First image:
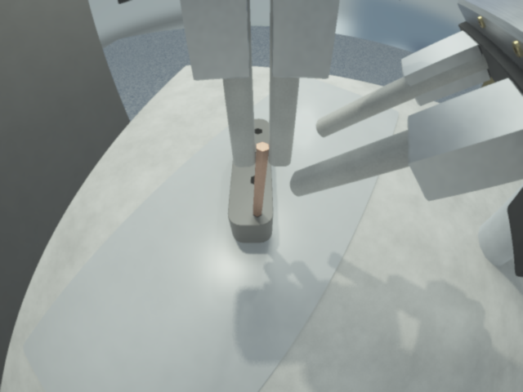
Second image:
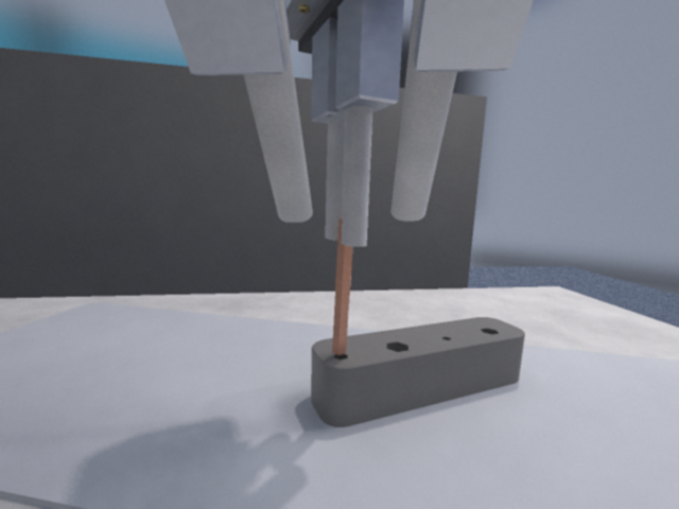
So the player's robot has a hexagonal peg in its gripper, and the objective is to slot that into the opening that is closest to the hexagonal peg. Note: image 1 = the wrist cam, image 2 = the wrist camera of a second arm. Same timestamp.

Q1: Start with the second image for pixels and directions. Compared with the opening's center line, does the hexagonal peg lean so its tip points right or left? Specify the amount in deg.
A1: 1° left

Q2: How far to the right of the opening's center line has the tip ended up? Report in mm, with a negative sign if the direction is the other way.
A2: -1.0

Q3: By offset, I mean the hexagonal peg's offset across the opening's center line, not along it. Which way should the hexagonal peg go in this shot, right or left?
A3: It should go right.

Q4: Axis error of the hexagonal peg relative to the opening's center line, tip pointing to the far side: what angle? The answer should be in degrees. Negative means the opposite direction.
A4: +4
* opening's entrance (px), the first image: (257, 213)
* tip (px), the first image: (257, 212)
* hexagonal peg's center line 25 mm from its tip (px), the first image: (258, 194)
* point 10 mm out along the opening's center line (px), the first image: (257, 206)
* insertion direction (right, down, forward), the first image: [0.01, 0.60, 0.80]
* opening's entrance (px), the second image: (340, 356)
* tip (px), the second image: (339, 351)
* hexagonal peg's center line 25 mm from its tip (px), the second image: (341, 307)
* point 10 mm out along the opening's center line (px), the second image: (341, 338)
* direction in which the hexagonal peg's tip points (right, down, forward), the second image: [-0.06, 0.97, 0.25]
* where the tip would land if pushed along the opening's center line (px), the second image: (339, 356)
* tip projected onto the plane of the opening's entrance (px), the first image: (257, 214)
